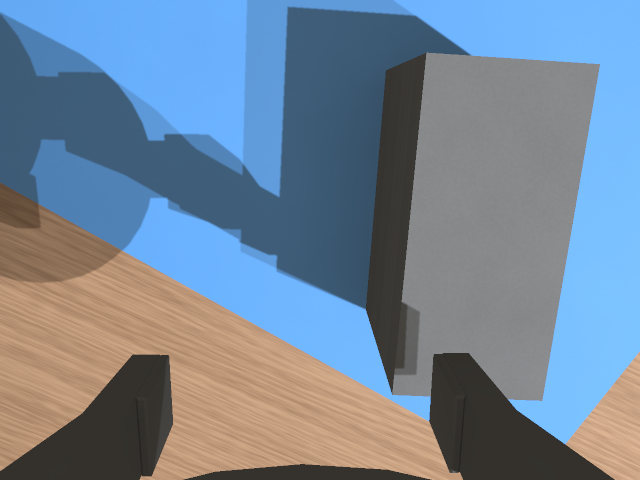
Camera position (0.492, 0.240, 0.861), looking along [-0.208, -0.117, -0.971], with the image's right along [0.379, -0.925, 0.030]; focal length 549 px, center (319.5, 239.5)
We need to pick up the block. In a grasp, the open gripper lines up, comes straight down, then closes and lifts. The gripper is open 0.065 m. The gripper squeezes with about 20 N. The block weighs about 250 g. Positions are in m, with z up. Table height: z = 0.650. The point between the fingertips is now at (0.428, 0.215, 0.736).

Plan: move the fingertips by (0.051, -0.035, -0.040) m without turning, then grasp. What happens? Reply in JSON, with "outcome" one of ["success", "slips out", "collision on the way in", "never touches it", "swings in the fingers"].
{"outcome": "success"}

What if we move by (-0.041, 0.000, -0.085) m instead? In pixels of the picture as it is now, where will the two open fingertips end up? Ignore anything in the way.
(187, 370) and (343, 369)
